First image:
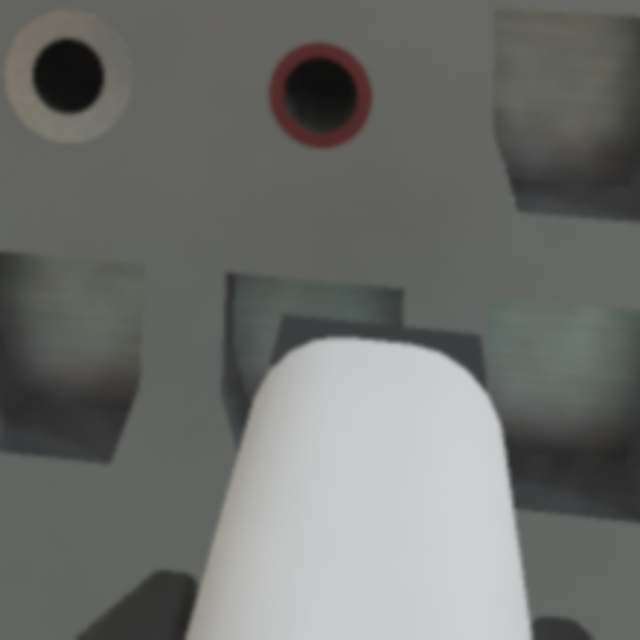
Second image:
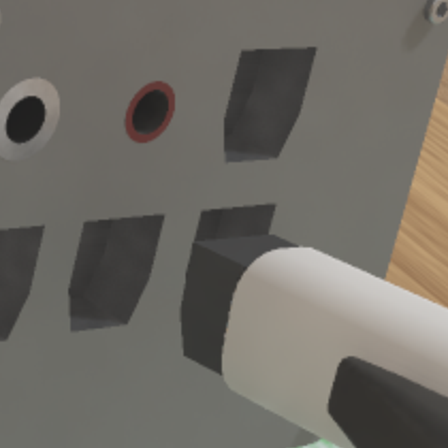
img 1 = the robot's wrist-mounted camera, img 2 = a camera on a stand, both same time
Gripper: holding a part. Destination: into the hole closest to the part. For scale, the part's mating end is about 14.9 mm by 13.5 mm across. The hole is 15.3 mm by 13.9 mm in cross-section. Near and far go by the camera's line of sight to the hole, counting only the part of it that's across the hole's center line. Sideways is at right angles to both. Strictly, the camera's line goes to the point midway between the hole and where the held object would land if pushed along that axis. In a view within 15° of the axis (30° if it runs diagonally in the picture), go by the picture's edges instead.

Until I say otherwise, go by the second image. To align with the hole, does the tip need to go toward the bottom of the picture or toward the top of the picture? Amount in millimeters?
5 mm down

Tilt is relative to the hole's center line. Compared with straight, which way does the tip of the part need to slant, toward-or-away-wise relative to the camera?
Toward the camera

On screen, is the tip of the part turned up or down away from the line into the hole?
down

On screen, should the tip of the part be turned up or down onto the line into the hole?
up

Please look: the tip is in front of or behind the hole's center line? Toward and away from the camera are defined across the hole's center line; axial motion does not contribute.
Behind

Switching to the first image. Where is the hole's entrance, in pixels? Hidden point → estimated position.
[310, 382]

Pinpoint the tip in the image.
[377, 440]

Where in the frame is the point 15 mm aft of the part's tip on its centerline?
[370, 546]

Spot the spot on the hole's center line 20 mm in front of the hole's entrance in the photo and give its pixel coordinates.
[293, 524]

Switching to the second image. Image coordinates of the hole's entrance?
[112, 273]

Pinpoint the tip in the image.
[220, 294]

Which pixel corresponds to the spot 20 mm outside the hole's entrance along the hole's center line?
[221, 340]

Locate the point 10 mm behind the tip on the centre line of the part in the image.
[278, 322]

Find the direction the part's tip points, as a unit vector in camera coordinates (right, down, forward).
[-0.54, -0.30, 0.78]

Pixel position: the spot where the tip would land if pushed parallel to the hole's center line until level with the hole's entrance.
[146, 250]

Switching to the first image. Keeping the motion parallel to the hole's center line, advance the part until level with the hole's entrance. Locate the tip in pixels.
[378, 353]

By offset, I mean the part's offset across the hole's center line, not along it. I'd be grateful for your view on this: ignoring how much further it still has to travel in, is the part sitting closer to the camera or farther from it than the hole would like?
closer

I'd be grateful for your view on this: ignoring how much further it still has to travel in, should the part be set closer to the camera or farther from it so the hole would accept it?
farther
